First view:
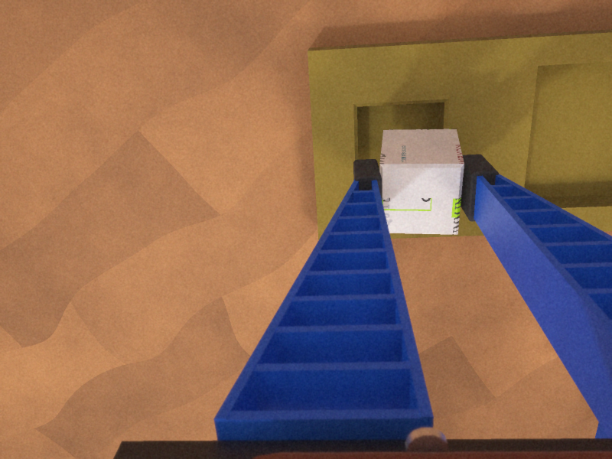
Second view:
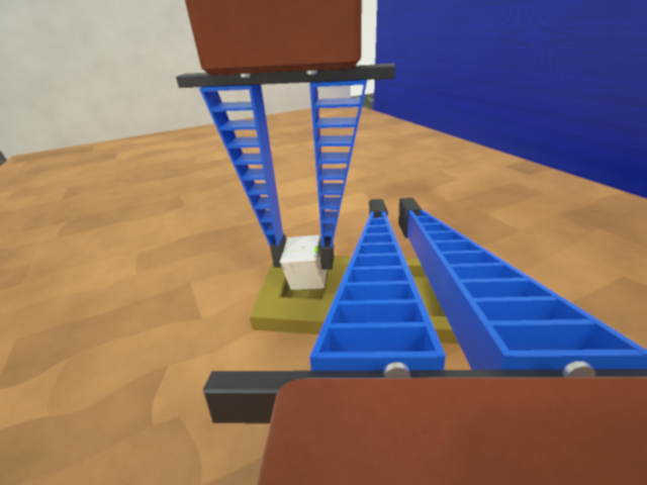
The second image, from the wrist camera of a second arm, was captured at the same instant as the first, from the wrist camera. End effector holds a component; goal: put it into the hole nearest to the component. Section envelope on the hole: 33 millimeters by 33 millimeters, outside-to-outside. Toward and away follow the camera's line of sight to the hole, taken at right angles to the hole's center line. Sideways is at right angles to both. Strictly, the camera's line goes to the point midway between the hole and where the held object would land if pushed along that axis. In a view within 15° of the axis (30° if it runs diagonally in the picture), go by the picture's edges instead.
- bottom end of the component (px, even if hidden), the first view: (418, 161)
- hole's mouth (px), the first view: (400, 147)
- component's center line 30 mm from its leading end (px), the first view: (419, 198)
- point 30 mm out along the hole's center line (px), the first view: (410, 170)
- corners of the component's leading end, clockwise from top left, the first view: (386, 131), (453, 130), (448, 189), (385, 189)
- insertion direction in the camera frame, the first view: [0.05, -0.40, 0.91]
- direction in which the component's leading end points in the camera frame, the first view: [0.16, -0.52, 0.84]
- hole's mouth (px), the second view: (304, 282)
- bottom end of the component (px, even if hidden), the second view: (310, 276)
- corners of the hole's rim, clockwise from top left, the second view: (289, 269), (327, 270), (322, 298), (280, 296)
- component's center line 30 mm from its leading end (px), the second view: (301, 249)
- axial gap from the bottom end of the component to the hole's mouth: 9 mm
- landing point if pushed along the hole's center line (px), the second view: (311, 285)
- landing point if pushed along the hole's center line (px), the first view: (414, 154)
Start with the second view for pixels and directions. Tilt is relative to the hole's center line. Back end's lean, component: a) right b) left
b
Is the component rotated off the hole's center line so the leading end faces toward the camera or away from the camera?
away
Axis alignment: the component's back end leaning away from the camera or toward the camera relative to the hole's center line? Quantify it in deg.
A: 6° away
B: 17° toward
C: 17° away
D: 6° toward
D
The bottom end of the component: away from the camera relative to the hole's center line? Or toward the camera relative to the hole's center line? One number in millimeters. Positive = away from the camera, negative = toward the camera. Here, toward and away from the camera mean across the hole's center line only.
-4
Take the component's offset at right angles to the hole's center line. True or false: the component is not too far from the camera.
True
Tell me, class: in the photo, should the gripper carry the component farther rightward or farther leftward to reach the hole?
It should carry it farther leftward.
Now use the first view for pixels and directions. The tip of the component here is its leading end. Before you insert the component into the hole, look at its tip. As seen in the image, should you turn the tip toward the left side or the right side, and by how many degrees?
The left side, 10 degrees
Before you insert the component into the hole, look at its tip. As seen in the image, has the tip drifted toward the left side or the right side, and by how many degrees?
The right side, 10 degrees
